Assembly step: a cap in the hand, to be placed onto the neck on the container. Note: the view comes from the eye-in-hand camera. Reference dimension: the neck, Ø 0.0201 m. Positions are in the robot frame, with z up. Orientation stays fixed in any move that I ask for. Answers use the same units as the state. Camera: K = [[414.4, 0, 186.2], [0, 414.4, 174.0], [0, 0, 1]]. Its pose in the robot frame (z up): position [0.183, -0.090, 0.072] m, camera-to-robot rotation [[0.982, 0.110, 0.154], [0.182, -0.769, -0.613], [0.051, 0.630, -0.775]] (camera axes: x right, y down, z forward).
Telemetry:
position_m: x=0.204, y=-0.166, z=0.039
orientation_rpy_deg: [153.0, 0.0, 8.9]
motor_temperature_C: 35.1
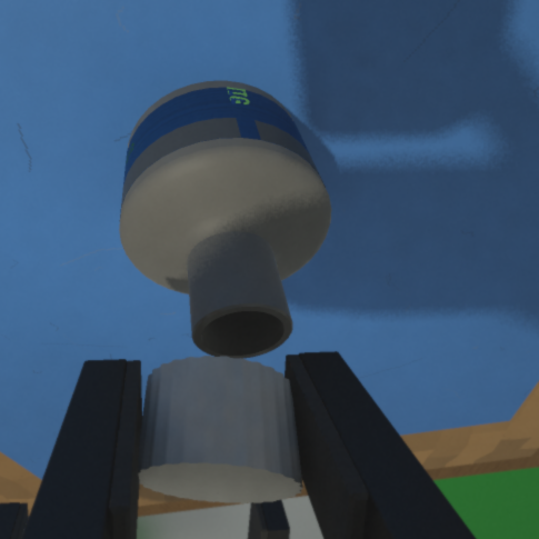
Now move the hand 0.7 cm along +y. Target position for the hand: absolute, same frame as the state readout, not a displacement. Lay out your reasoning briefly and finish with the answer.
Now at x=0.204, y=-0.166, z=0.039
Move by x=0.000, y=0.007, z=0.000
x: 0.204 + 0.000 = 0.204
y: -0.166 + 0.007 = -0.159
z: 0.039 + 0.000 = 0.039
Answer: x=0.204, y=-0.159, z=0.039
